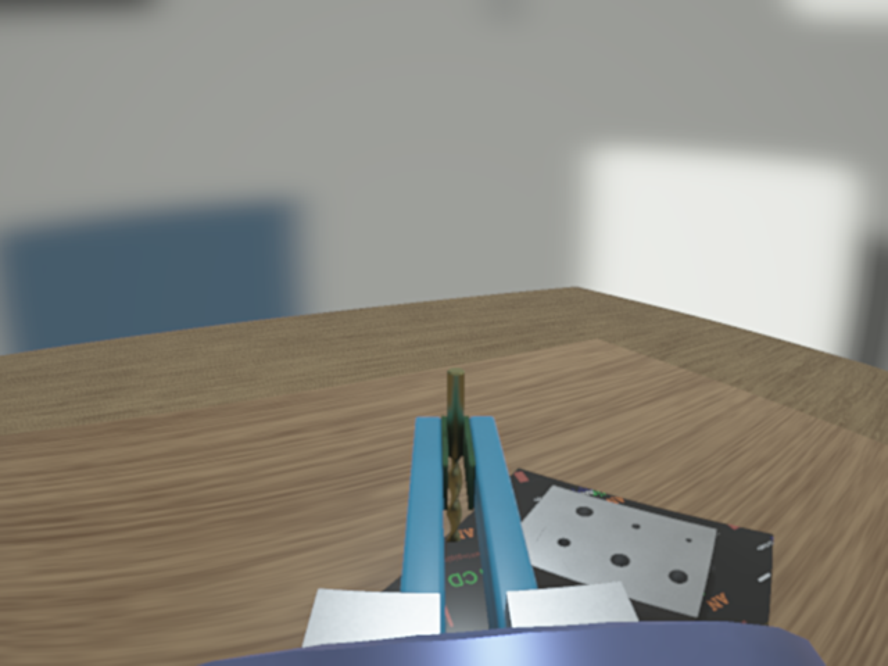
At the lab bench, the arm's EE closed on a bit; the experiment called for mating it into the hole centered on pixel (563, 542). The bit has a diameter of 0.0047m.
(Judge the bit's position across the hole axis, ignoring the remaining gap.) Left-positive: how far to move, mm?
-35.8 mm
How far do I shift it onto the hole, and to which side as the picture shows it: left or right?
35.8 mm to the right
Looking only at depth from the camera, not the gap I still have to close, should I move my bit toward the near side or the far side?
Toward the far side.
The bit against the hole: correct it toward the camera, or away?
away
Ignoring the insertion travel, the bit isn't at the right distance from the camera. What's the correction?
Move it farther from the camera.
